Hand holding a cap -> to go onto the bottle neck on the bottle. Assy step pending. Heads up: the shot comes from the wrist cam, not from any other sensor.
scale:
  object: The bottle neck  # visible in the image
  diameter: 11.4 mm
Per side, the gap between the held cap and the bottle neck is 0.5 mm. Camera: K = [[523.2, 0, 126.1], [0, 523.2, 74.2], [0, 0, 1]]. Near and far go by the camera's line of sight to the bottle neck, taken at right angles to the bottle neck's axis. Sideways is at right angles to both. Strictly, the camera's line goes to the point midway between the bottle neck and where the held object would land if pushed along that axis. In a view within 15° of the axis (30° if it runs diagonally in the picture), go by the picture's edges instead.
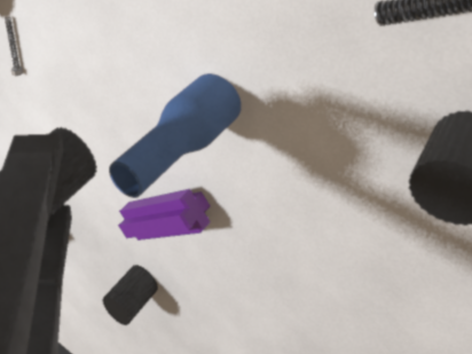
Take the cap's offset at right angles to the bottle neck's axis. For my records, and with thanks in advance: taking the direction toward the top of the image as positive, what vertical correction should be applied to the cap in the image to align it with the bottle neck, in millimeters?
-14 mm
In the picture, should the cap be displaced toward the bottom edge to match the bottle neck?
Yes
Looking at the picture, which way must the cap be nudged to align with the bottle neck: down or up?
Down
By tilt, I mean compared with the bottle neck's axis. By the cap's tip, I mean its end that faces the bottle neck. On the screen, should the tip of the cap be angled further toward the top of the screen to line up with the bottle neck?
No
